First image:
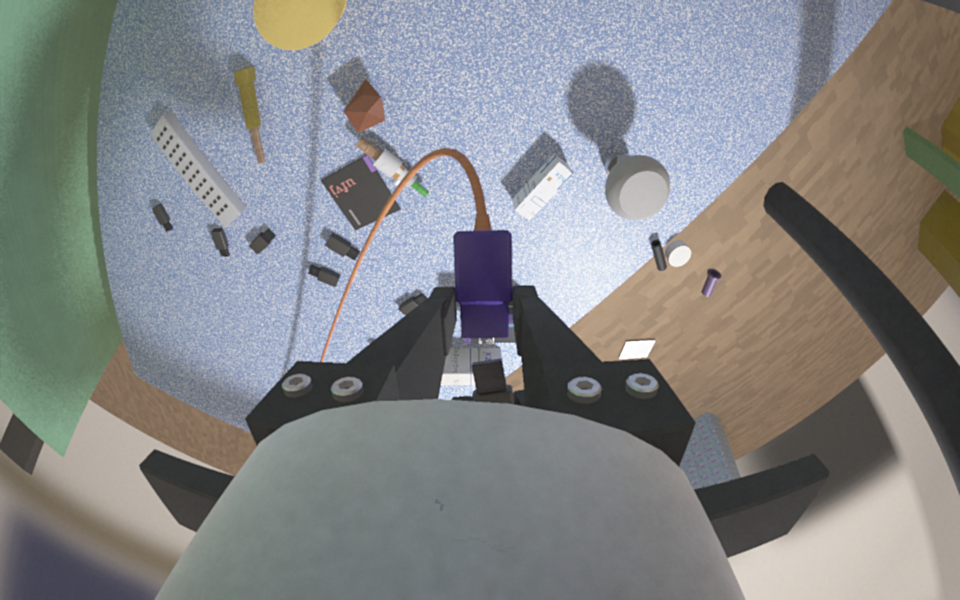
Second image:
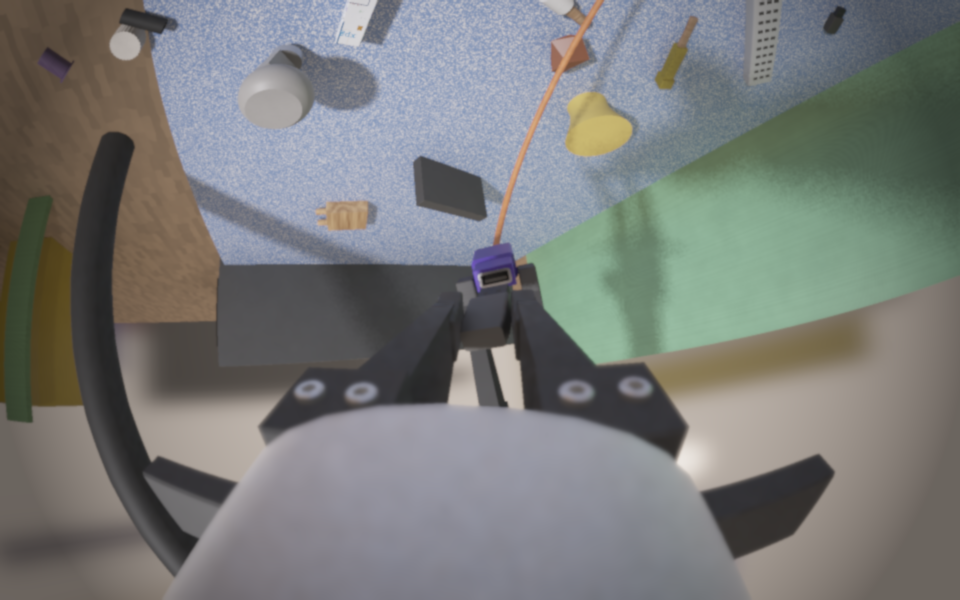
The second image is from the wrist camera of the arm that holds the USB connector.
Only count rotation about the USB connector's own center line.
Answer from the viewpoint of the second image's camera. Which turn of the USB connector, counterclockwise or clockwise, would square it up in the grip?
Clockwise
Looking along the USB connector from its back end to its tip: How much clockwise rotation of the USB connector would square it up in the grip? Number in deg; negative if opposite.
13.0
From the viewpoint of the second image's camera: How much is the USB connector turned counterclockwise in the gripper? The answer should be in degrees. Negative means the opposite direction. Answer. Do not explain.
13.0
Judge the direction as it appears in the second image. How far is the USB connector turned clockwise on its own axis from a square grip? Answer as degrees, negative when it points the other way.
-13.0
